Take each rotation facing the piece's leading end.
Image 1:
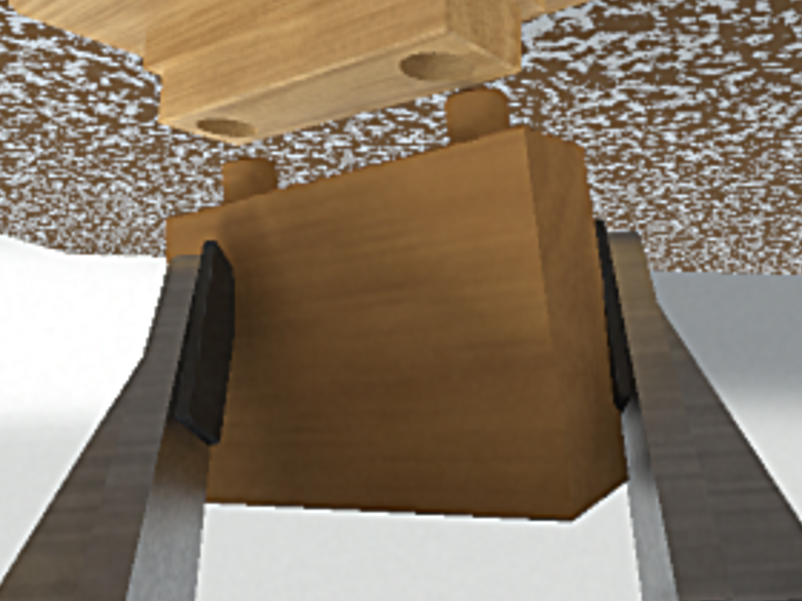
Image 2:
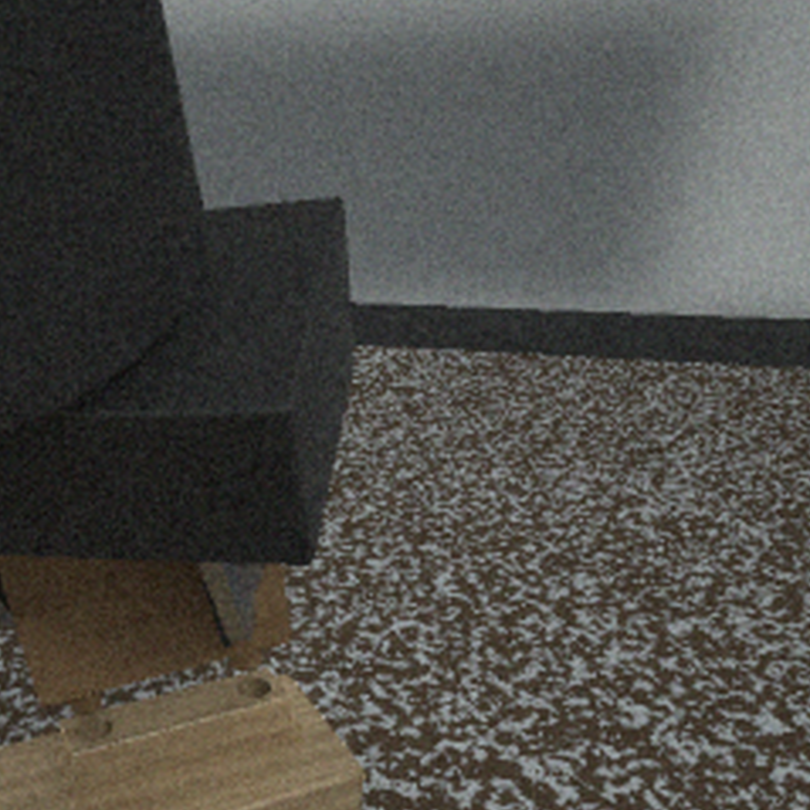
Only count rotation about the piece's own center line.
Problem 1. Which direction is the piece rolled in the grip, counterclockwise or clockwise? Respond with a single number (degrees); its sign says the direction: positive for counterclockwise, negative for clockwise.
-32

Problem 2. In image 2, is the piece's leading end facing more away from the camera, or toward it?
Away

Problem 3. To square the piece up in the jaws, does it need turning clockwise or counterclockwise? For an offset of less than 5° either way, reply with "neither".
Counterclockwise
